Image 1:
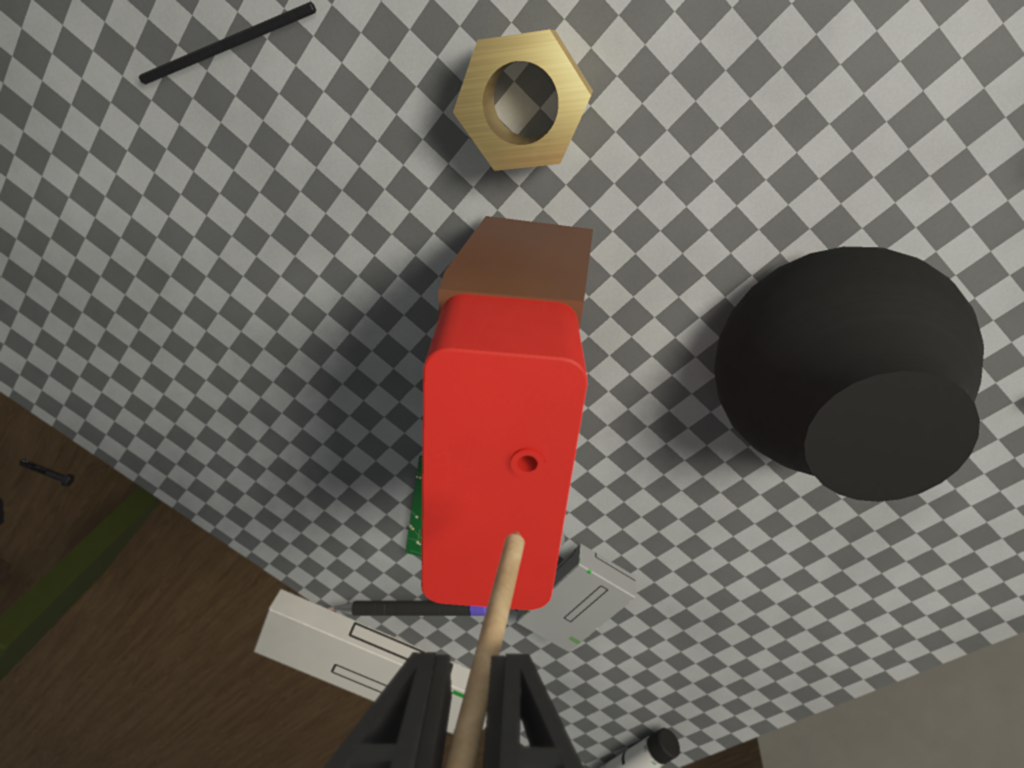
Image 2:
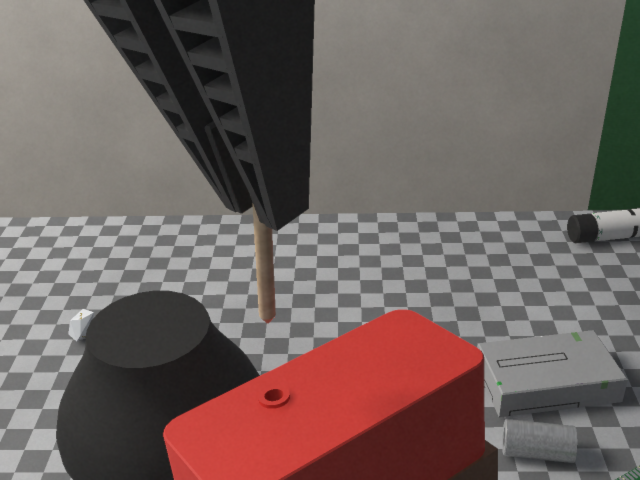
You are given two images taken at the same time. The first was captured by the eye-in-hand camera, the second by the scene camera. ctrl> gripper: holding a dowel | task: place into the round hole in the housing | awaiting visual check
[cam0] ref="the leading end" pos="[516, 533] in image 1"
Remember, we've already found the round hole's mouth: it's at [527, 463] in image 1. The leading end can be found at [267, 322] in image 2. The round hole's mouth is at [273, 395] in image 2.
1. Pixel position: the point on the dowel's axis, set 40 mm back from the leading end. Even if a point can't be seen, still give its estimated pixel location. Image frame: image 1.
[473, 709]

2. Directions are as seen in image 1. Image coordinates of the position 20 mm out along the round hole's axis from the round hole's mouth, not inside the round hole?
[527, 519]

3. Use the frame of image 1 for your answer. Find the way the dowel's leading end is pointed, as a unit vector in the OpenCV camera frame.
[0.18, -0.49, 0.85]

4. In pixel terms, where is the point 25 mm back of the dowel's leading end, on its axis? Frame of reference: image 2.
[263, 239]

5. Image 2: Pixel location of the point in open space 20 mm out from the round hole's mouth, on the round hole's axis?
[264, 332]

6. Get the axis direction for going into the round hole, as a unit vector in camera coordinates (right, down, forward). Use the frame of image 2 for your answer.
[0.10, 0.89, 0.45]

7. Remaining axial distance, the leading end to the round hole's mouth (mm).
24.0 mm

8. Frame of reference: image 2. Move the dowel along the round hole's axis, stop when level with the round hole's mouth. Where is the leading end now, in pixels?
[279, 398]

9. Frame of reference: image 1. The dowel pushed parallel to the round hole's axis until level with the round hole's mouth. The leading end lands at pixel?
[518, 464]

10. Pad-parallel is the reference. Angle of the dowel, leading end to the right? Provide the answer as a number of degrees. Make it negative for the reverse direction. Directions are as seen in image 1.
9

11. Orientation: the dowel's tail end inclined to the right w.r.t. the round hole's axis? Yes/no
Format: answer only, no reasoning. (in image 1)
No

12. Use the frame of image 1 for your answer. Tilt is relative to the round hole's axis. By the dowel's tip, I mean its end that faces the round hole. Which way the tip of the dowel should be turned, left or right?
It should be turned to the left.
